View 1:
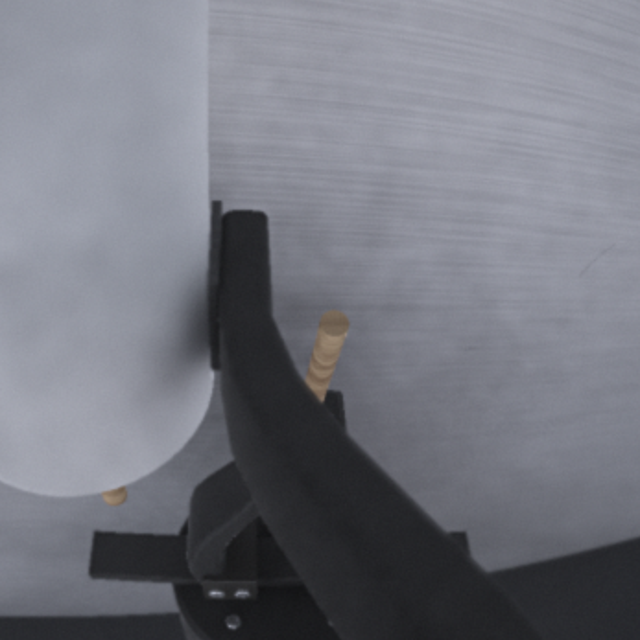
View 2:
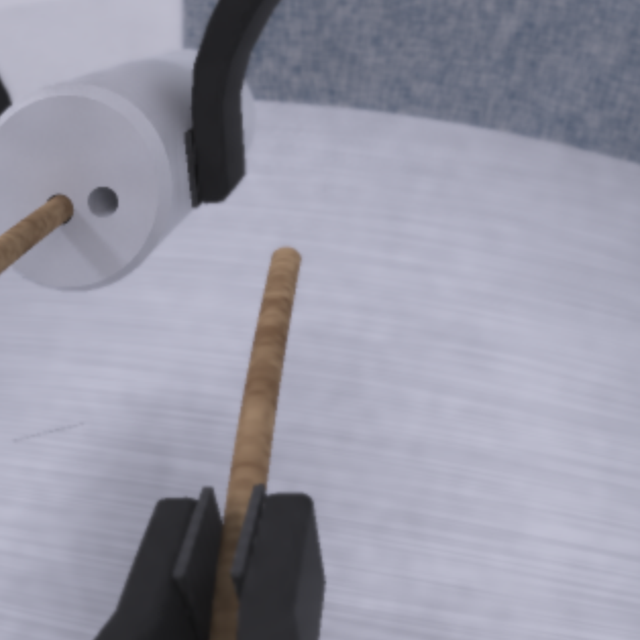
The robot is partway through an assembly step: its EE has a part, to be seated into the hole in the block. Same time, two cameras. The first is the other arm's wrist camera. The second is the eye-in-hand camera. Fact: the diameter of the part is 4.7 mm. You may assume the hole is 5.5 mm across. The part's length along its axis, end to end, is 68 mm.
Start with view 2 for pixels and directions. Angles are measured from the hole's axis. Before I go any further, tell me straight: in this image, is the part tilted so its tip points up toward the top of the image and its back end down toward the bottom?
Yes

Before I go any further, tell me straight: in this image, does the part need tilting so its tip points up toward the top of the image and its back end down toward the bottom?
No

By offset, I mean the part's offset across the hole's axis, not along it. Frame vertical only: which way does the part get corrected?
Toward the top

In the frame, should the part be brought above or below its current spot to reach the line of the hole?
Above

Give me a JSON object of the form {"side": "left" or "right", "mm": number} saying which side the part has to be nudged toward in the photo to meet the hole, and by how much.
{"side": "left", "mm": 29.4}

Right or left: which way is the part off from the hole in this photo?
It's off to the right.
